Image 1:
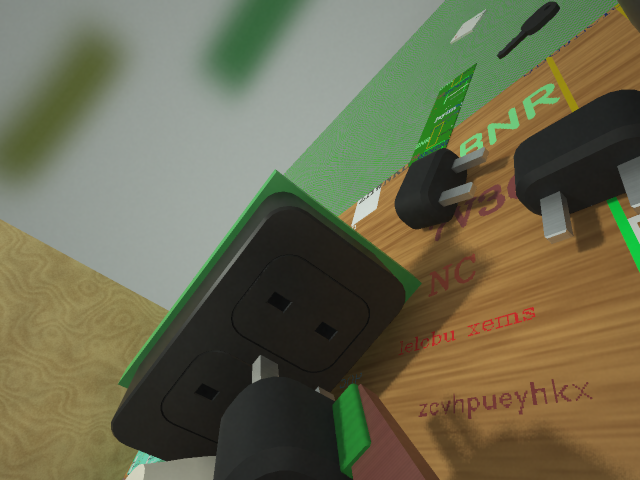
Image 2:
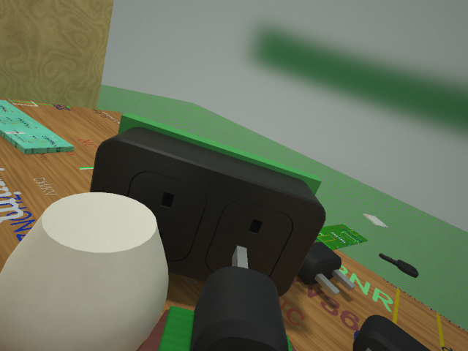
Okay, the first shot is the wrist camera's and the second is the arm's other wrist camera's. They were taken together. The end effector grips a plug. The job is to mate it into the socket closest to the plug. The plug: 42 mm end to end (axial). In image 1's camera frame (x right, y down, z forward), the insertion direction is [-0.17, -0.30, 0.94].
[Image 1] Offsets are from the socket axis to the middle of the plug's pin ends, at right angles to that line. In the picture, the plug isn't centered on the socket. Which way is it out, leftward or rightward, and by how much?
Leftward, 6.8 mm

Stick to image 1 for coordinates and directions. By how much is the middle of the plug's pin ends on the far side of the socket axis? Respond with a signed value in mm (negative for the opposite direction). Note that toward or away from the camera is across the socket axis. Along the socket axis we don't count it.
6.3

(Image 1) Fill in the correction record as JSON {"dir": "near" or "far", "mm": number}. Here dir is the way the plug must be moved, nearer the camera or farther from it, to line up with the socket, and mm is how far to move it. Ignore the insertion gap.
{"dir": "near", "mm": 6.3}
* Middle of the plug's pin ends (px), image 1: (294, 379)
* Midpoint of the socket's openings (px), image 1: (303, 317)
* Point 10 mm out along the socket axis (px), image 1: (306, 332)
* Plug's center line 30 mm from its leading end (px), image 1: (307, 468)
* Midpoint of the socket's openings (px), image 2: (247, 244)
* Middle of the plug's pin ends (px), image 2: (230, 272)
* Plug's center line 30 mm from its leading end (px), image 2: (229, 341)
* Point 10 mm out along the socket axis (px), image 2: (249, 257)
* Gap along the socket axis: 23.9 mm
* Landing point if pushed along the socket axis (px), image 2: (230, 239)
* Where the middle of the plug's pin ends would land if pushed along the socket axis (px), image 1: (288, 335)

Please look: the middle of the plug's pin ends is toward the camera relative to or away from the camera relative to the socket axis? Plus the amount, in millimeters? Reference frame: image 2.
Toward, 3.4 mm

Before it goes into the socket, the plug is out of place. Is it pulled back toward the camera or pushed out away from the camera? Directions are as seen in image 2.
Pulled back
